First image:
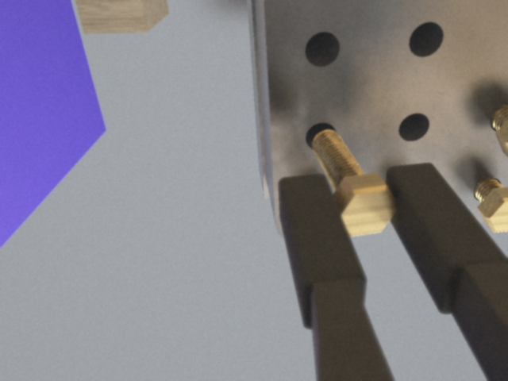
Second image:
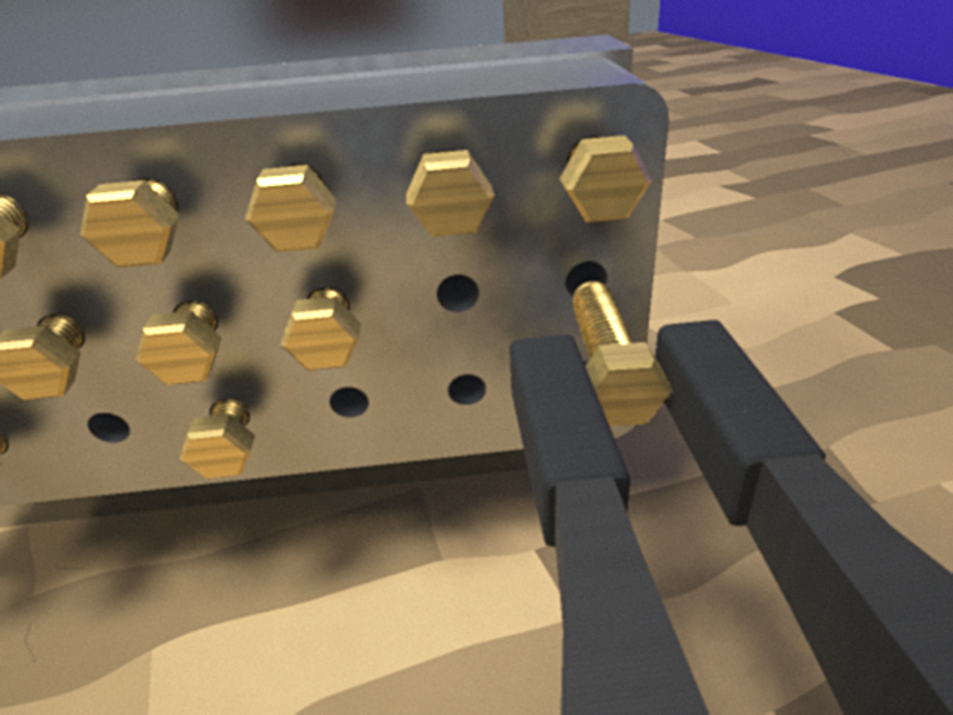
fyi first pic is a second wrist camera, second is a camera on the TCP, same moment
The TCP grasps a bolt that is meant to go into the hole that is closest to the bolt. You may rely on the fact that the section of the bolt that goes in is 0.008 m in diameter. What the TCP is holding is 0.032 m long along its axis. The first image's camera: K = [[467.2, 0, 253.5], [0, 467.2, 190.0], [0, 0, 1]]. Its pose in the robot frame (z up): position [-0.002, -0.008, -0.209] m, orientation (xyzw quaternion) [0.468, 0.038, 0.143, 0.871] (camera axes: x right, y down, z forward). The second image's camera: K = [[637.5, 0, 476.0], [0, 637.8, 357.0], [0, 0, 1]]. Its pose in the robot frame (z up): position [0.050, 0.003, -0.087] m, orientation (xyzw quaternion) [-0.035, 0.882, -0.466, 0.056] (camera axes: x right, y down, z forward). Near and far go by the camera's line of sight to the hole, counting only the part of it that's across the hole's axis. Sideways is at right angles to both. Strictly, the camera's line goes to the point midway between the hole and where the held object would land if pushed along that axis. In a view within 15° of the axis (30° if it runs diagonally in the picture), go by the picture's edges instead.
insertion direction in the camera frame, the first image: [-0.09, -0.55, 0.83]
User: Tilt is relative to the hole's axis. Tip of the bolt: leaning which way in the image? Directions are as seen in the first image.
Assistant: Left
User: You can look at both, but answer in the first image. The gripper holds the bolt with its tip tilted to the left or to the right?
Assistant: The tip is tilted to the left.
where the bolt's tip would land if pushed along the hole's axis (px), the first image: (321, 133)
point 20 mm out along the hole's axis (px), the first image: (338, 174)
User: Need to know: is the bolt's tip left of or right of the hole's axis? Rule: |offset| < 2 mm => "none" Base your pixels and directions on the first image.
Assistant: none
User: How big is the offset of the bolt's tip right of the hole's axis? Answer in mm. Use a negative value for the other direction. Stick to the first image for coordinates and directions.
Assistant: 1
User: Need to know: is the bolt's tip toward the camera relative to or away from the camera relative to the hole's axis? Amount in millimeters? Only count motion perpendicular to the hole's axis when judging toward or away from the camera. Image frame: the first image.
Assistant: 1 mm toward
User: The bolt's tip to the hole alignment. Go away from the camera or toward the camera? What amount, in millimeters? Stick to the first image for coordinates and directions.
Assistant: 1 mm away
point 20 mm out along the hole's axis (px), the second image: (612, 331)
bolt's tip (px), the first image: (326, 142)
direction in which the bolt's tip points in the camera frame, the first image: [-0.15, -0.55, 0.82]
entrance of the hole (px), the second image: (586, 280)
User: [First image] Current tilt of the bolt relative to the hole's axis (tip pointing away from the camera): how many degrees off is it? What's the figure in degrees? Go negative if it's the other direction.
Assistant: -2
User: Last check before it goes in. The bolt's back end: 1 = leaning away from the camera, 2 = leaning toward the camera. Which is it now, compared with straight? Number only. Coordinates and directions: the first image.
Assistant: 1
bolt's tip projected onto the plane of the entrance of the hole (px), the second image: (585, 285)
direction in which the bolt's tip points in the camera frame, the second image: [-0.02, -0.55, 0.83]
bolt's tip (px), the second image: (592, 298)
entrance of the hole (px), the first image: (321, 136)
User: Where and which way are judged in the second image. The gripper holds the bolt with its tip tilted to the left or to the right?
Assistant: The tip is tilted to the right.
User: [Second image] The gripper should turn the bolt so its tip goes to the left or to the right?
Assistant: So the tip goes to the left.
